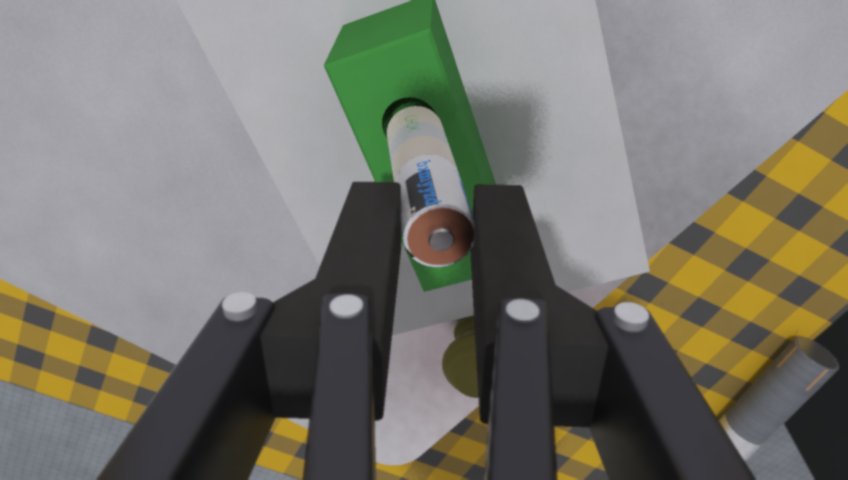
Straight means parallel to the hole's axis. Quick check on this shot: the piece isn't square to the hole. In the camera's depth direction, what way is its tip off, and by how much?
Away from the camera, 2°

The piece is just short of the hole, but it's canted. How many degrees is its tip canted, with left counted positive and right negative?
+8°

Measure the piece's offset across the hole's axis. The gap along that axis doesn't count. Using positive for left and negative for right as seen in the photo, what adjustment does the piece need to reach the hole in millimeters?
+1 mm

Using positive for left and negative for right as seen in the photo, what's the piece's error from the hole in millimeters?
-1 mm

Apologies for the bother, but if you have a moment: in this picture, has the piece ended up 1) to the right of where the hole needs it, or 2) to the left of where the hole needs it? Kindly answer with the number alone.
1
